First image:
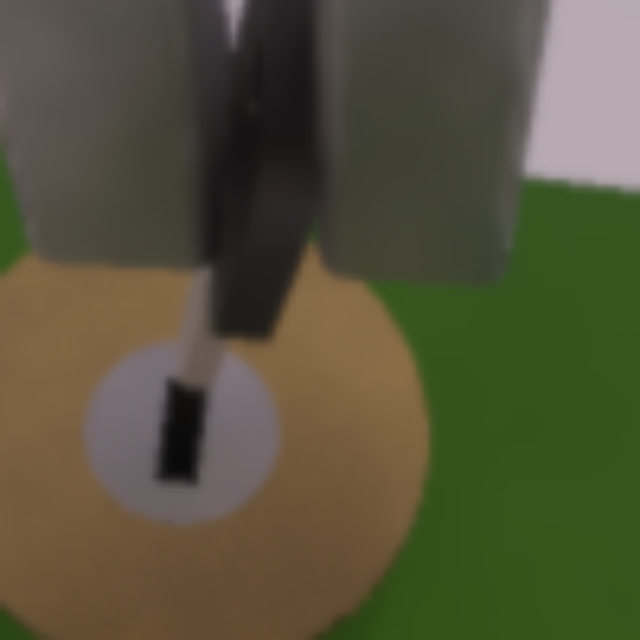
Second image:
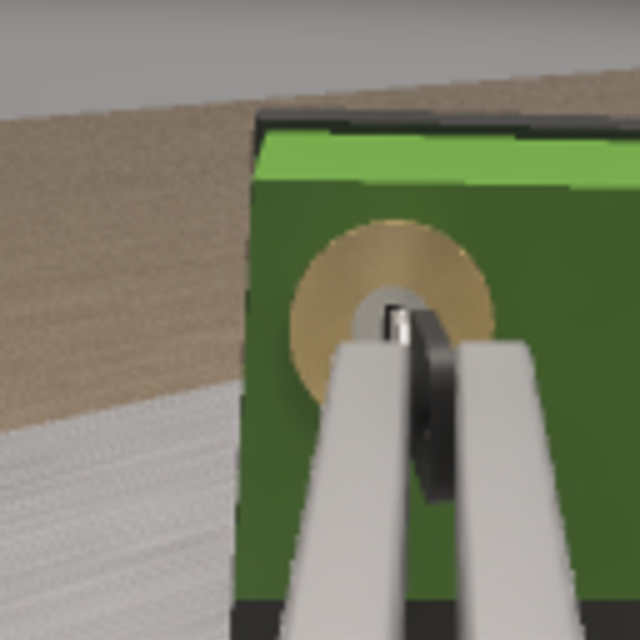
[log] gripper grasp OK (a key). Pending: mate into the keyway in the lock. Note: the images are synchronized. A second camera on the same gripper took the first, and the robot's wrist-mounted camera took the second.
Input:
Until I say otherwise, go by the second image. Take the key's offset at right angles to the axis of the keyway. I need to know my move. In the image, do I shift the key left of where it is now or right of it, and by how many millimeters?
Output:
Left of it, 0.6 mm
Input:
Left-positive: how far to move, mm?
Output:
0.6 mm
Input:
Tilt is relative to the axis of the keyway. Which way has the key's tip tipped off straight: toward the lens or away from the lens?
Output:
Away from the lens, by 2°.
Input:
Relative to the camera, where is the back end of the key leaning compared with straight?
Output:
Toward the camera
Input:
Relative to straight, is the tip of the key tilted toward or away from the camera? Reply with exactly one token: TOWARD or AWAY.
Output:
AWAY
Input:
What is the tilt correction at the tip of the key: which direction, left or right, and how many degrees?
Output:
Right, 6°
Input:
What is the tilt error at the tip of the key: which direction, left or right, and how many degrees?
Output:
Left, 6°
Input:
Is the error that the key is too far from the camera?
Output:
No
